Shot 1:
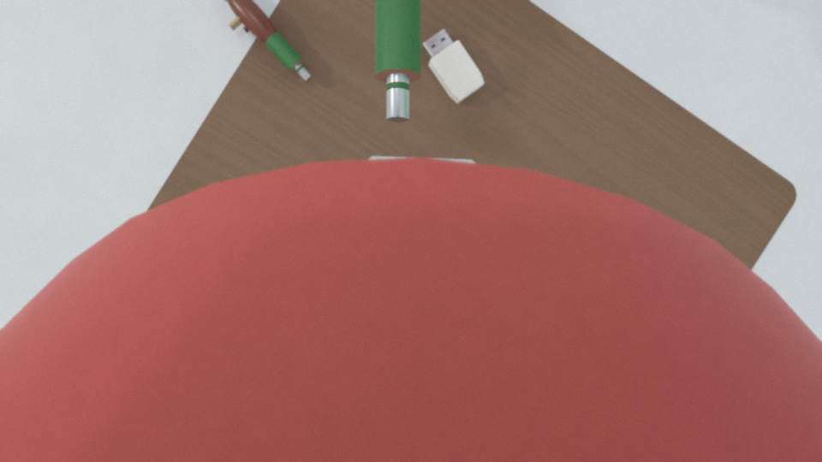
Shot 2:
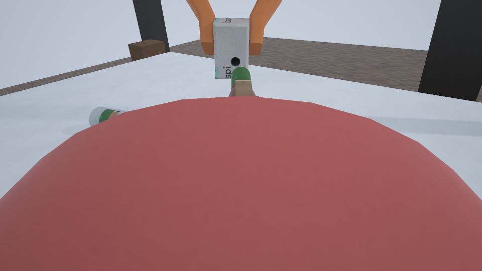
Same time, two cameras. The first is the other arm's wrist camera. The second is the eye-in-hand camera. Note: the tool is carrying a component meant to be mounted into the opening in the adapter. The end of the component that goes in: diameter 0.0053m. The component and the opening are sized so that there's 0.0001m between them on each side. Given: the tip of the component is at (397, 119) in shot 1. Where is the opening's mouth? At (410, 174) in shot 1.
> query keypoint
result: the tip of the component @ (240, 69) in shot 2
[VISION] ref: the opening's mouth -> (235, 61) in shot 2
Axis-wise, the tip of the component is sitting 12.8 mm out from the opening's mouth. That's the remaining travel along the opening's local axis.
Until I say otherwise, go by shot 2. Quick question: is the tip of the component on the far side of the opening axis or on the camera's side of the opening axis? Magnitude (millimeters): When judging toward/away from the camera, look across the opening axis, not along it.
0 mm
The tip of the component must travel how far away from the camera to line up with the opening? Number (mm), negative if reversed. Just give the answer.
0
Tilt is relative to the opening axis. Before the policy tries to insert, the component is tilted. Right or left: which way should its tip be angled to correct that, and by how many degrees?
Right, 2.0 degrees
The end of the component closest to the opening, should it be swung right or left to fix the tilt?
It should be swung right.
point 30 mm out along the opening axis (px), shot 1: (415, 46)
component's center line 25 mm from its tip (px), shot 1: (398, 13)
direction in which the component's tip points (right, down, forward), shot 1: [0.00, 1.00, -0.02]
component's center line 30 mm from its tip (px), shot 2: (241, 90)
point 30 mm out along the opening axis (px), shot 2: (233, 80)
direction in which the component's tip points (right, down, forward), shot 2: [-0.02, -0.54, 0.84]
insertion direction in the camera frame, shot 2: [0.02, -0.56, 0.83]
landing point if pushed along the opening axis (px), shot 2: (240, 62)
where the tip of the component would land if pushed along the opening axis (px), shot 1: (395, 174)
